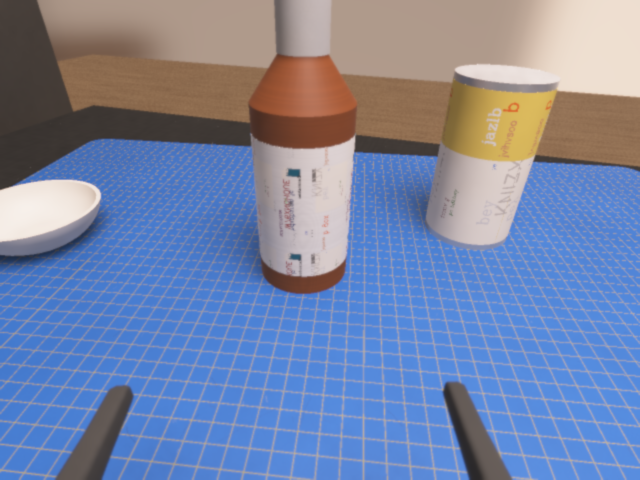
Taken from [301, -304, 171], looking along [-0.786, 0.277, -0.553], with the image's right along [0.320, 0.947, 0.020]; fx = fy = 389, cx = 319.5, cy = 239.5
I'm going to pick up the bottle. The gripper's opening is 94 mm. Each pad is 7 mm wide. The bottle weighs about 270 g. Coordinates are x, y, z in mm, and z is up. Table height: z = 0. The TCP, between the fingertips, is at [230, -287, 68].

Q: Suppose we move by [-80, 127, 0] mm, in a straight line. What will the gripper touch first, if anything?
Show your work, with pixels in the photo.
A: Path of the gripper's tip: [290, 389] to [474, 207]
Height above the table: 68 mm to 68 mm
Nothing is in the way.
Answer: Nothing
